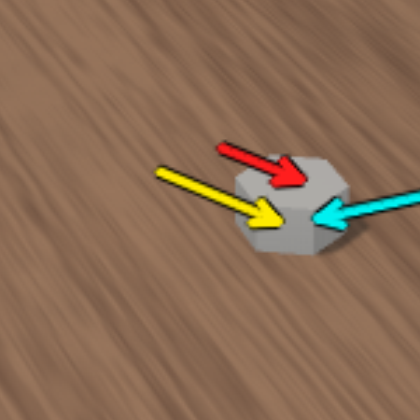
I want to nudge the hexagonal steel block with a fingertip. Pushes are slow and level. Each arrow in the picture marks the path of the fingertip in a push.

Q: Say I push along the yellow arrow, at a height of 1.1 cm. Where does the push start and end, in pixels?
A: From (160, 171) to (277, 221)

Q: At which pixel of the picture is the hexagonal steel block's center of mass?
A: (291, 204)

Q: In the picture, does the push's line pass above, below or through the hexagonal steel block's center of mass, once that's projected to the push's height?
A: Below it

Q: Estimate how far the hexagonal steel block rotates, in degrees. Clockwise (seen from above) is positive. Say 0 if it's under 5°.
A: -42
